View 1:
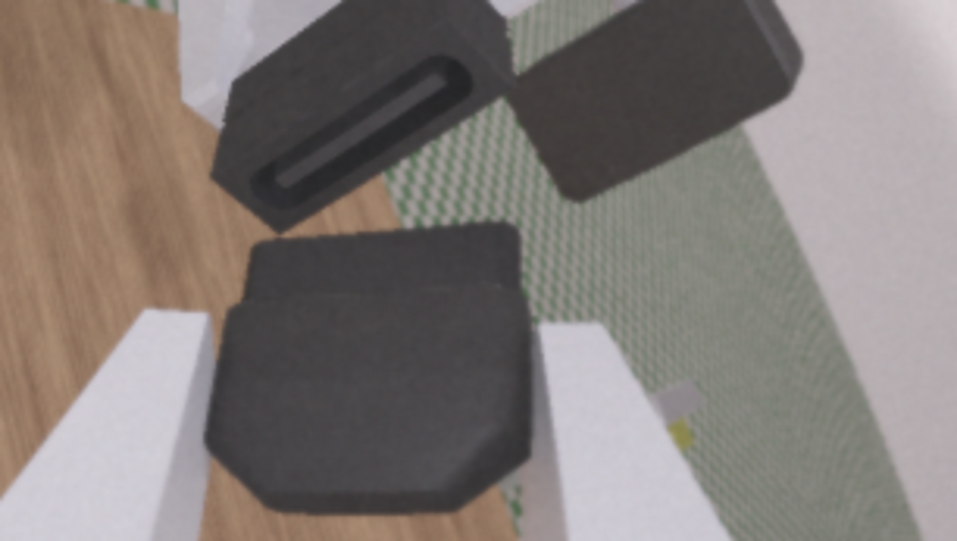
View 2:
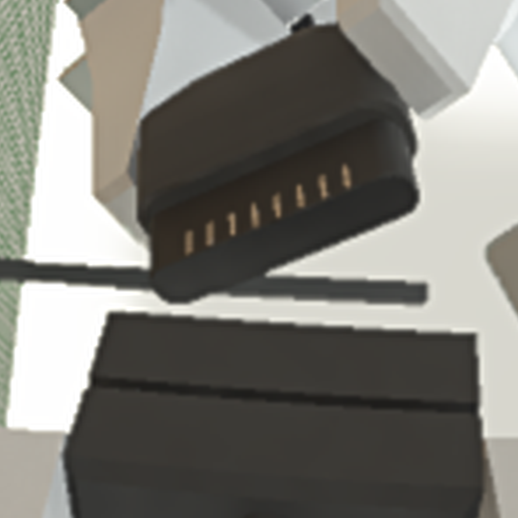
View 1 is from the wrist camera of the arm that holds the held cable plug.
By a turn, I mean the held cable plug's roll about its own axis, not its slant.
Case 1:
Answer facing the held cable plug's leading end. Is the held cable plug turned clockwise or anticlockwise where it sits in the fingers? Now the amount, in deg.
clockwise, 15 degrees
